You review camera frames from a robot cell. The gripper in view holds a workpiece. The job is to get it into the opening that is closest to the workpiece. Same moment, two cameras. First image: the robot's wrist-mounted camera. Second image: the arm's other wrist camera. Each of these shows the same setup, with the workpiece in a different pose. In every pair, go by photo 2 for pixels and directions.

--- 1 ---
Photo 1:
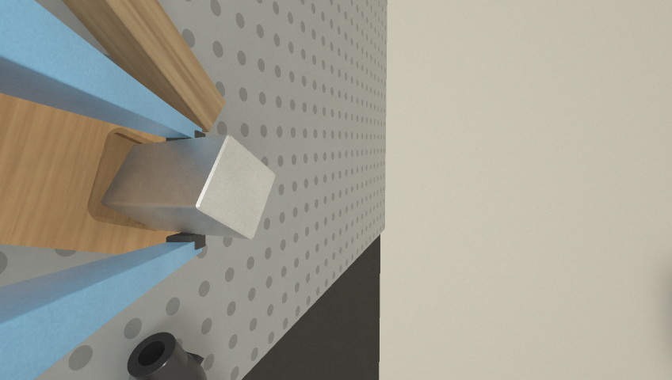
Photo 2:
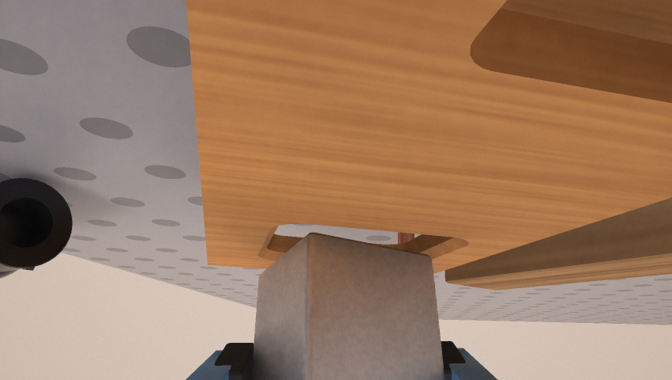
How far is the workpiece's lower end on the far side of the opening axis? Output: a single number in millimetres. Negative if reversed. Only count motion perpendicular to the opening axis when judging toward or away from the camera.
0.6
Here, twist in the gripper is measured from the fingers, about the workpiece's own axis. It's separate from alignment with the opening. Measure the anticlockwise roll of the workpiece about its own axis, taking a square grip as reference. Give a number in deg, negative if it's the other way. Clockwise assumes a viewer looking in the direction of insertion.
-28
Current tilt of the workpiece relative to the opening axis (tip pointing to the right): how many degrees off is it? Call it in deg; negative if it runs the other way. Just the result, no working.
-2
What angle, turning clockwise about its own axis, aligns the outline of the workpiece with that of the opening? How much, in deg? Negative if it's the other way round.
-13
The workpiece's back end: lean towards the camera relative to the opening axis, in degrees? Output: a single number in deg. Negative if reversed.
10
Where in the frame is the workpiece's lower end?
(341, 264)
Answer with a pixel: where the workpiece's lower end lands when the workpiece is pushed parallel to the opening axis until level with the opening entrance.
(341, 251)
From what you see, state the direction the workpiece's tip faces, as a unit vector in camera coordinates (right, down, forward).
[0.00, -0.88, 0.47]

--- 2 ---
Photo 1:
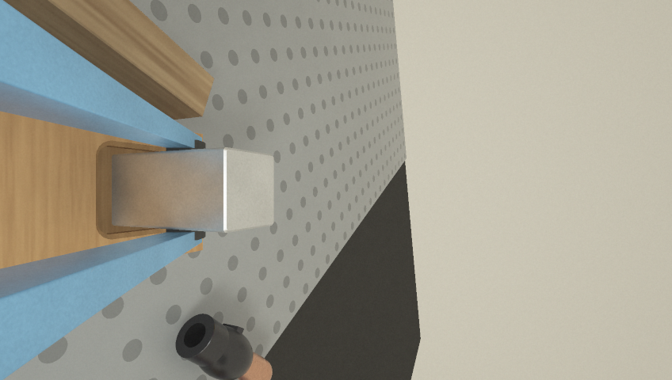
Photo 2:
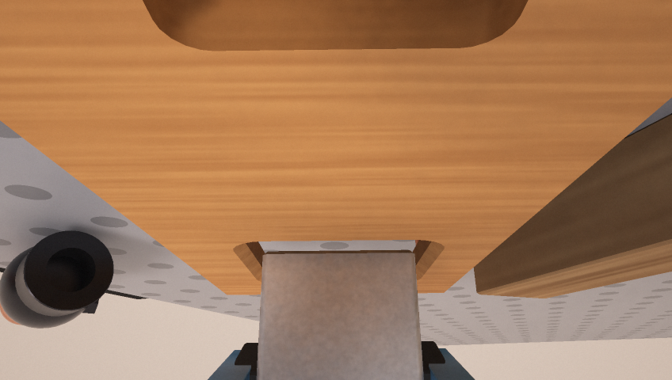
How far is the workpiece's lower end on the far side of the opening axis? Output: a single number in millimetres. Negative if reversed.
0.0
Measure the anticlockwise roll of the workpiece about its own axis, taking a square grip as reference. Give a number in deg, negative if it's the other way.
0
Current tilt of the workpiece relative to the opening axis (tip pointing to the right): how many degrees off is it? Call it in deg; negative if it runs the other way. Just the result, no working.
0
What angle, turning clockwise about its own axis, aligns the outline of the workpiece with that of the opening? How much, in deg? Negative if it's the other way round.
0
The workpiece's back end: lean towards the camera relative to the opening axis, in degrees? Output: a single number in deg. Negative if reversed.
0
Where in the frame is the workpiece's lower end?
(338, 266)
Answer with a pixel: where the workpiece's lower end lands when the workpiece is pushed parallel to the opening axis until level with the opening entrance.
(338, 266)
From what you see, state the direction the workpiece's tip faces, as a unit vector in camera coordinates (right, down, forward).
[-0.01, -0.93, 0.38]

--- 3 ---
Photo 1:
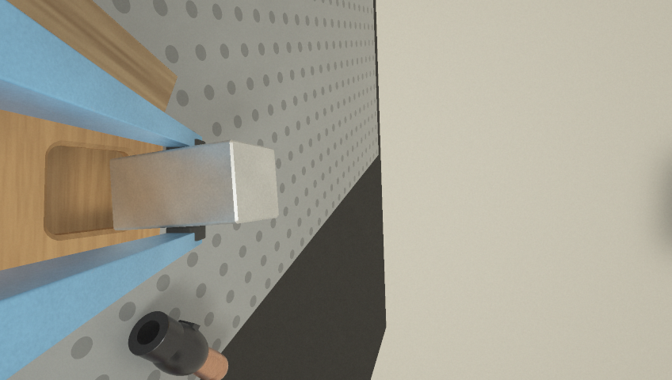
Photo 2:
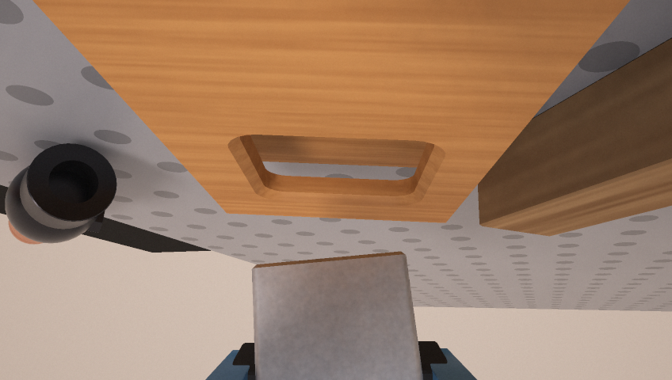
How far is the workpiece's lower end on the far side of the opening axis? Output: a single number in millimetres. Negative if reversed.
7.1
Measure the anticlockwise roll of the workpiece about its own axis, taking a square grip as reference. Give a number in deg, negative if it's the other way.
0
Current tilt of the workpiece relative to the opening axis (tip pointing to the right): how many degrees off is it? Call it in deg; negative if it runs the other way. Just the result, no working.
-8
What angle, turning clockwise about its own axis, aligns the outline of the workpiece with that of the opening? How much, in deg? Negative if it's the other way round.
-1
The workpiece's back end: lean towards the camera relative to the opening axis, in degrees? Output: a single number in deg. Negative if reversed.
1
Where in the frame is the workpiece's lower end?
(330, 269)
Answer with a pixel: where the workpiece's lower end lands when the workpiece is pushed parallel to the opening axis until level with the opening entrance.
(334, 187)
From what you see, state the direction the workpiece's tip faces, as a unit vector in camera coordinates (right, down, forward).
[-0.09, -0.94, 0.32]

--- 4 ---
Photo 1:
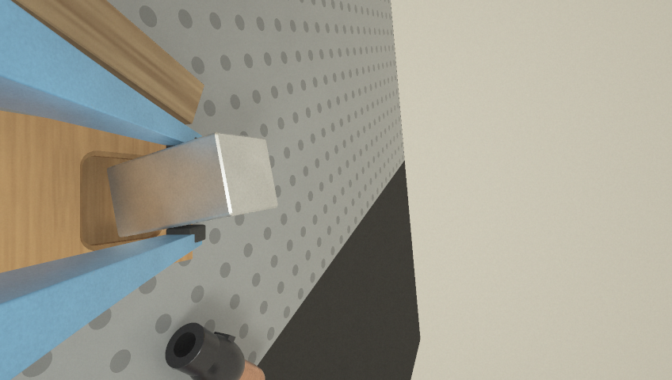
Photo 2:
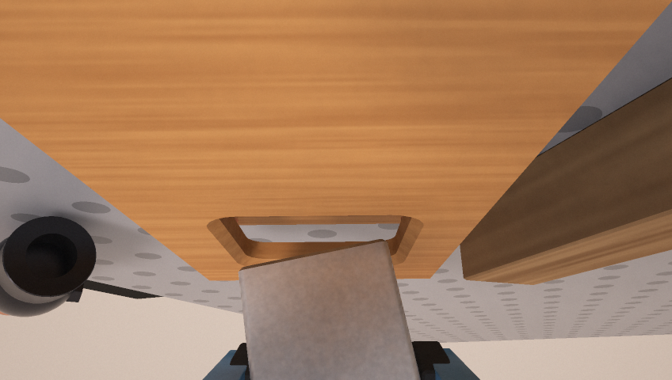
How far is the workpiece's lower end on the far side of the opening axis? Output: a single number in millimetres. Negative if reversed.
4.0
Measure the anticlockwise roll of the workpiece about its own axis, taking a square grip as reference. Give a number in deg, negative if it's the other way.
3
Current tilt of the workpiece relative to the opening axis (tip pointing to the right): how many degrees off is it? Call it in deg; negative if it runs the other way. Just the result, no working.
-10
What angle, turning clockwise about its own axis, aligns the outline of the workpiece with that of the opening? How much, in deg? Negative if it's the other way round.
3
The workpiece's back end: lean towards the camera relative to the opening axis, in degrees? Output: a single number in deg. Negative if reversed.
1
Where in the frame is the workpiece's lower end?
(319, 268)
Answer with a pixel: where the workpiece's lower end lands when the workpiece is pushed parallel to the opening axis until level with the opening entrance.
(319, 251)
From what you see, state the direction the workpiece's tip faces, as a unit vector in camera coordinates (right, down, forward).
[-0.19, -0.91, 0.38]
